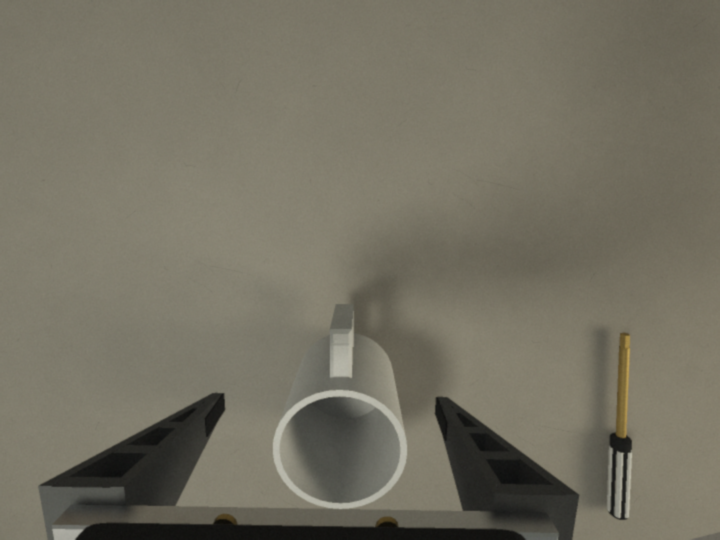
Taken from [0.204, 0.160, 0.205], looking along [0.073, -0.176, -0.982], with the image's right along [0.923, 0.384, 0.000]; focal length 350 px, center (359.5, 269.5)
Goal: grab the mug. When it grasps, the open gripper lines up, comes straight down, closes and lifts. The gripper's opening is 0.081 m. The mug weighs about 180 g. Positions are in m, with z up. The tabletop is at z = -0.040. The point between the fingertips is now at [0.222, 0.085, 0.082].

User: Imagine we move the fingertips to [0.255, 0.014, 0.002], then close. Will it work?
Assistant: Yes.
